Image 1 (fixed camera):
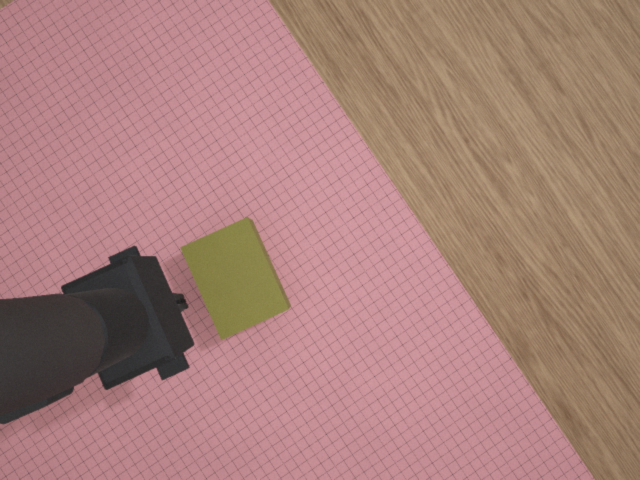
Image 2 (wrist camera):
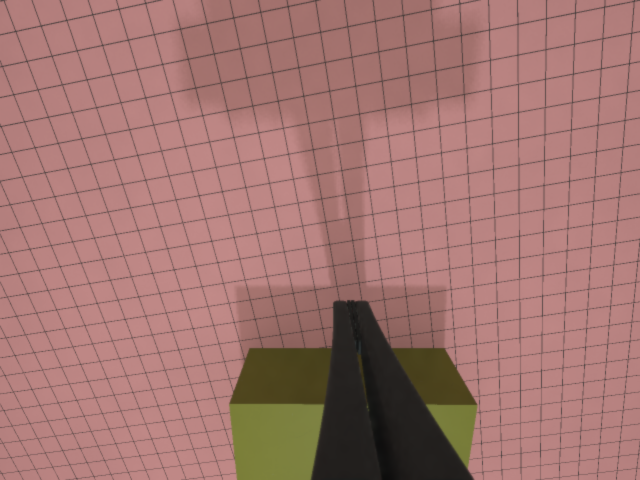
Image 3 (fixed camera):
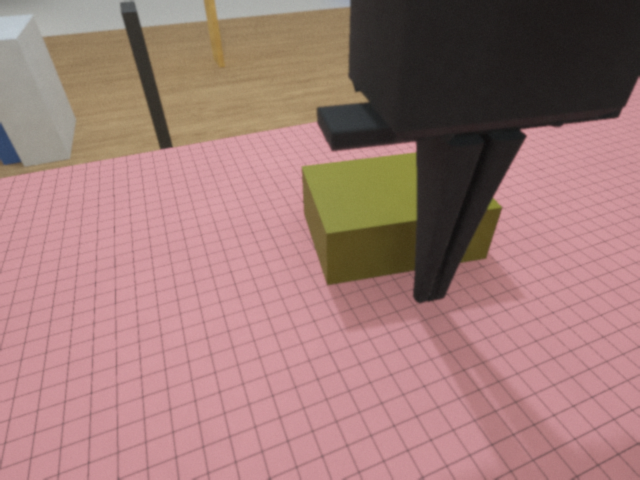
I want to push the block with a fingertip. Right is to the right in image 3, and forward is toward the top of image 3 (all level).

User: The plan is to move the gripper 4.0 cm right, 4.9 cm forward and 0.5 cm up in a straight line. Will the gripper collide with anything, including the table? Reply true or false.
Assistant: true
